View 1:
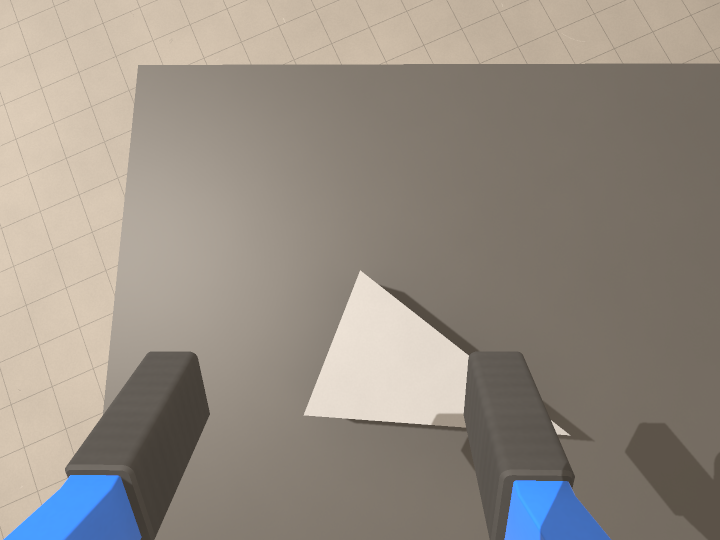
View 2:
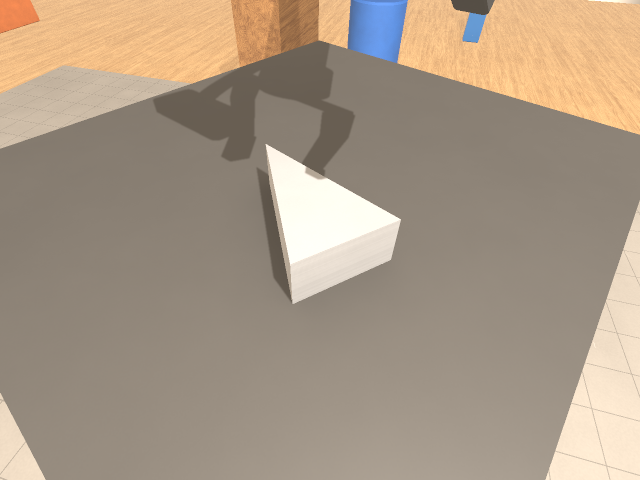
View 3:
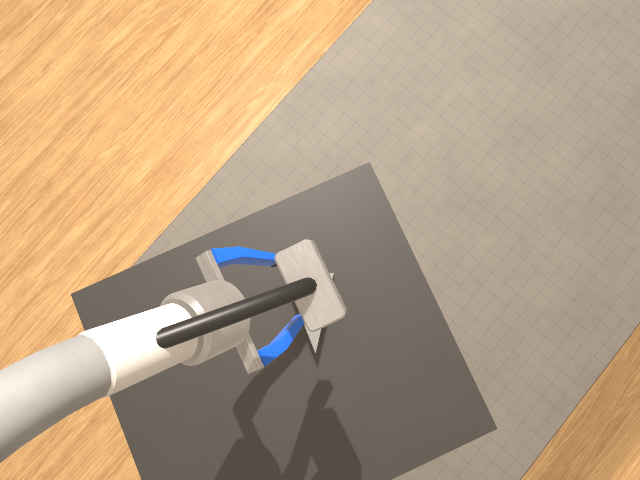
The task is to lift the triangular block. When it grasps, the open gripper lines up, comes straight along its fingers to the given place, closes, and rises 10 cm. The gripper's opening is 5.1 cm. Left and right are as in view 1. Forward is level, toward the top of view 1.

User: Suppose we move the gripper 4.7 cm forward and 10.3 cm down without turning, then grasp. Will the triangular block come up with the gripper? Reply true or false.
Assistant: false

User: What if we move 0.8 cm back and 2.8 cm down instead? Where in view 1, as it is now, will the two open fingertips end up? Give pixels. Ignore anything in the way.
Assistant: (243, 407) and (448, 408)

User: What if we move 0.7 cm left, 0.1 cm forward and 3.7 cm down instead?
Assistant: (230, 369) and (418, 369)

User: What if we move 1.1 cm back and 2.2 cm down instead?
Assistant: (238, 422) and (452, 424)

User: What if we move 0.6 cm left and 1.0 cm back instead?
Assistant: (174, 437) and (437, 439)

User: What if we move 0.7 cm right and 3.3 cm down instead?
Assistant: (275, 374) and (471, 374)

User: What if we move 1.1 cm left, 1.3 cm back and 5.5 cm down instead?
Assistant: (233, 413) and (400, 414)

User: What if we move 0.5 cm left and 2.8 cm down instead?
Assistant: (225, 375) and (426, 376)

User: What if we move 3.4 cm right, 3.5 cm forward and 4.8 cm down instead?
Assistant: (379, 252) and (550, 250)
